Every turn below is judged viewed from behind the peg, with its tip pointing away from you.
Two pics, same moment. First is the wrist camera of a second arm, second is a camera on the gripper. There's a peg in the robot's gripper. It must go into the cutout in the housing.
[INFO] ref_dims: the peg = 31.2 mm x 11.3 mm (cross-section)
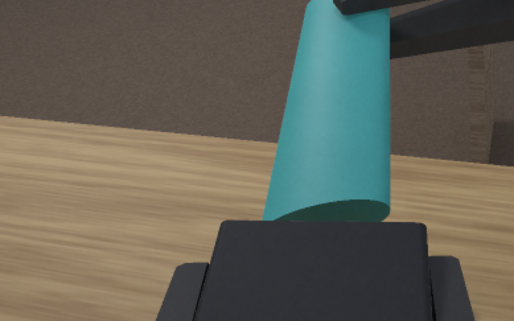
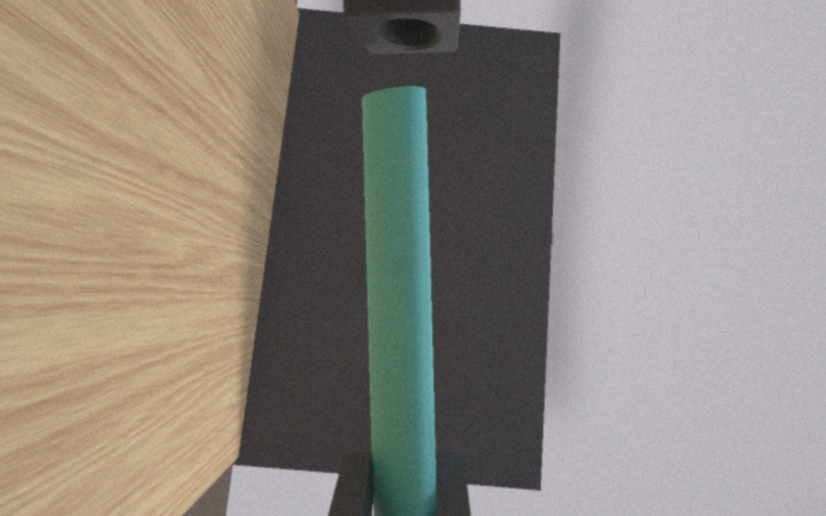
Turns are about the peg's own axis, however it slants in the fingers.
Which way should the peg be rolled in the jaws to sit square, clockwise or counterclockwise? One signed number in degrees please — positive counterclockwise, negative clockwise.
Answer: 19

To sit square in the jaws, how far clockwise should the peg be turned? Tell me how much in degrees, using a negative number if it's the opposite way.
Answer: -19
